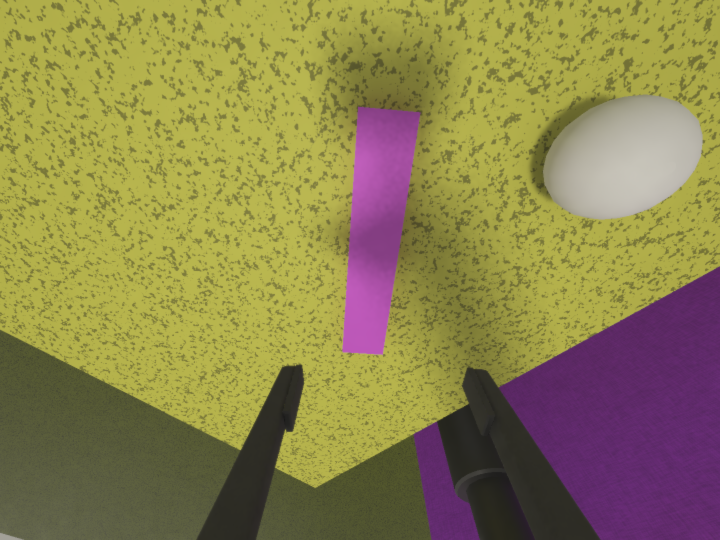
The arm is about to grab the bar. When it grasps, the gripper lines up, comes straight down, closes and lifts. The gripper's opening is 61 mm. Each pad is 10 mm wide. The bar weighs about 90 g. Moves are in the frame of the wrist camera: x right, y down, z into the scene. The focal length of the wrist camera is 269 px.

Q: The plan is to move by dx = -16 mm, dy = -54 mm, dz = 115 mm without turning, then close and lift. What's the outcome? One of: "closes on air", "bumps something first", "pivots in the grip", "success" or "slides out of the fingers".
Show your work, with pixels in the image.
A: Open fingertips: (313, 252) and (389, 253)
Their height above the table: 5 mm
Way in: a finger hits the bar at (393, 252).
Answer: bumps something first

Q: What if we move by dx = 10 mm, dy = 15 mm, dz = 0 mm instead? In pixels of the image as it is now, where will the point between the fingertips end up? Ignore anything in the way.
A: (410, 414)

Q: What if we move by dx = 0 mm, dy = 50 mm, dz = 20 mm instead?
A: (379, 468)

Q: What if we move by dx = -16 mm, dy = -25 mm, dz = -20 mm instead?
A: (337, 318)

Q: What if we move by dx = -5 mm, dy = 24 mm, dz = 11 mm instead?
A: (368, 420)

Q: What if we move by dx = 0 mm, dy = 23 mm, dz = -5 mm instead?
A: (384, 441)

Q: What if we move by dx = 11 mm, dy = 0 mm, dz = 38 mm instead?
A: (398, 346)

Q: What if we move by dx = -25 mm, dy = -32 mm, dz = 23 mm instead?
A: (324, 286)

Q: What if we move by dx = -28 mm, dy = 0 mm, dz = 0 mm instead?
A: (310, 374)
